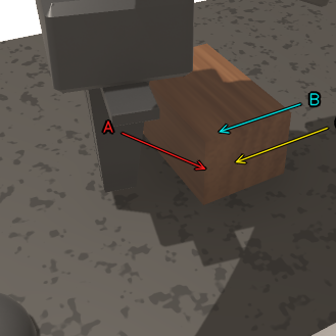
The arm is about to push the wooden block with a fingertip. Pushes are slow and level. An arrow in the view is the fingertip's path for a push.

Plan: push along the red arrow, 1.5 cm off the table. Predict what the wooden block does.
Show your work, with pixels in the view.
The push goes from (122, 133) to (204, 168).
In the view, it goes mostly right.
The center of mass is at (205, 117). Projected to the push's height, it's at (205, 127).
The push's line passes below the center of mass.
Pushing right, below the center of mass, turns it counterclockwise.
Answer: It slides, and turns counterclockwise by about 15° (seen from above).
